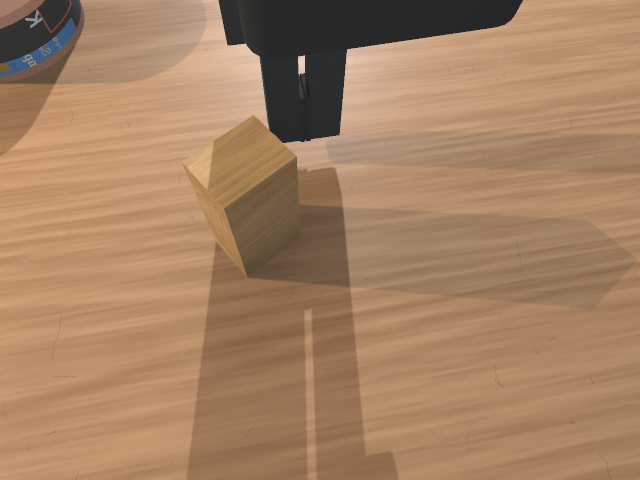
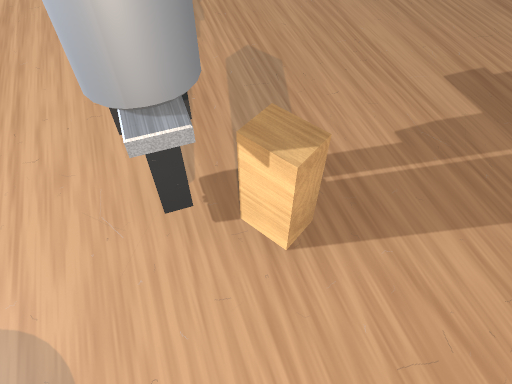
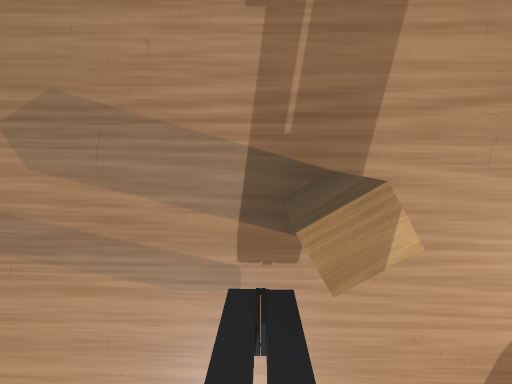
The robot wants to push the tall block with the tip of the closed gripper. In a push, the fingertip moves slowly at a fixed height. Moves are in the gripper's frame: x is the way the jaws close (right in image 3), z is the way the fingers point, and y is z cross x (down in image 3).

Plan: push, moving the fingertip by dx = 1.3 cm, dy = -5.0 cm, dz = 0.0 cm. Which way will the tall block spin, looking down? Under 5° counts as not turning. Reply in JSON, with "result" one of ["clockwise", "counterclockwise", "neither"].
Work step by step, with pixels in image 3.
The push goes from (260, 301) to (288, 205).
In image 3, it goes mostly up.
The center of mass is at (332, 217). Projected to the push's height, it's at (322, 208).
The push's line passes left of the center of mass.
Pushing up, left of the center of mass, turns it clockwise.
Answer: {"result": "clockwise"}

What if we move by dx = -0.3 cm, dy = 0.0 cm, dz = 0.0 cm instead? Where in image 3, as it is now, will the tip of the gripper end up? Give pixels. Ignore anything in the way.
(255, 301)

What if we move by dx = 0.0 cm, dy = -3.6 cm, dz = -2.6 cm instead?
(261, 250)
